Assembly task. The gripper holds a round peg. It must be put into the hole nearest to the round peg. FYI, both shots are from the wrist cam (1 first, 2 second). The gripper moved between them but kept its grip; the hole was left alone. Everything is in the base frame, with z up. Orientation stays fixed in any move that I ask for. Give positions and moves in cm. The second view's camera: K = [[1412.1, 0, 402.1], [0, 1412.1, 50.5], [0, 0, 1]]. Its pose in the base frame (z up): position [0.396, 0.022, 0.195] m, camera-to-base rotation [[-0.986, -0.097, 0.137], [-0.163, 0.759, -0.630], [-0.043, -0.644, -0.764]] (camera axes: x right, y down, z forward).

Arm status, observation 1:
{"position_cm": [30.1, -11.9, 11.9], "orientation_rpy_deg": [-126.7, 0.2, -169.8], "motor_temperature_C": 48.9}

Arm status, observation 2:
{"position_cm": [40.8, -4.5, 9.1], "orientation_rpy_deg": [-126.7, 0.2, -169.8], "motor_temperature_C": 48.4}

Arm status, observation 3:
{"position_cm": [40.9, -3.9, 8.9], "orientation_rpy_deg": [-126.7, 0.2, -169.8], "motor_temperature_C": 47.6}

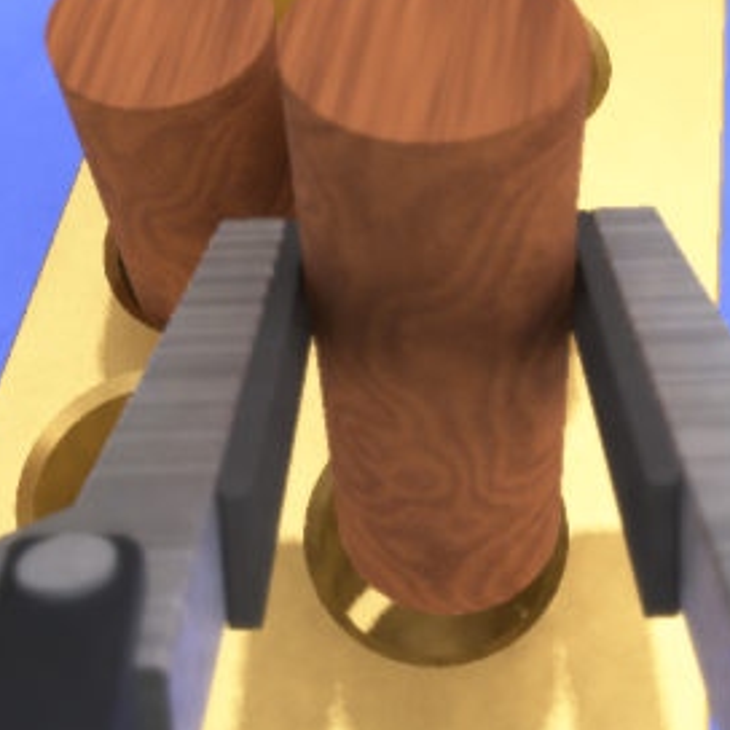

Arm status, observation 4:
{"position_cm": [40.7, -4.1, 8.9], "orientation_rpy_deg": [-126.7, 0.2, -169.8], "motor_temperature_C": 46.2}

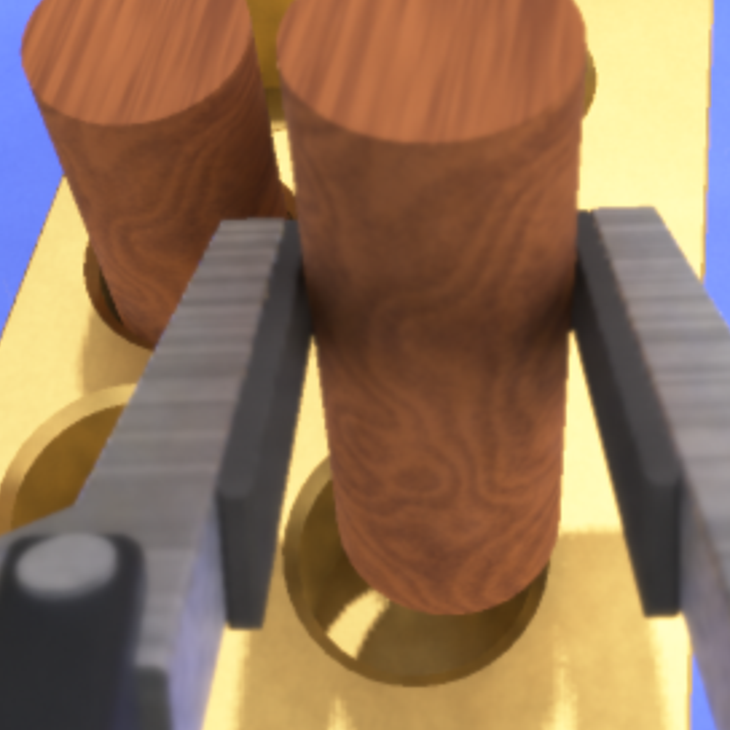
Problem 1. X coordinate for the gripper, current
40.7
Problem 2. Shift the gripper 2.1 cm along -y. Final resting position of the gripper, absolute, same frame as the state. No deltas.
[40.7, -6.2, 8.9]
